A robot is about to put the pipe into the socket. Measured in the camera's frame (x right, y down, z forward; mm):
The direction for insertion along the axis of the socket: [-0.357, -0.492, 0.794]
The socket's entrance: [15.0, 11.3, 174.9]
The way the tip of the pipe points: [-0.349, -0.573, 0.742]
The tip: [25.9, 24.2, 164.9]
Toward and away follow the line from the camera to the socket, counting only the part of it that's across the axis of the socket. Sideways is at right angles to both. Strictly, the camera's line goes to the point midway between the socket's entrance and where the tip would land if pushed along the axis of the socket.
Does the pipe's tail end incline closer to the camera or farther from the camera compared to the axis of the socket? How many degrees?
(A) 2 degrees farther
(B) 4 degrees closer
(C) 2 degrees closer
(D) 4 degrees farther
D

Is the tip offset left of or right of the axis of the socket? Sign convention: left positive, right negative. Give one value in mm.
-0.9

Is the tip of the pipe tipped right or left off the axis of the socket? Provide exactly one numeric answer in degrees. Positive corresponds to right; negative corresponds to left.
3

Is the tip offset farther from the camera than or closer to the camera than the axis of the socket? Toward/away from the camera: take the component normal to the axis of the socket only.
Farther
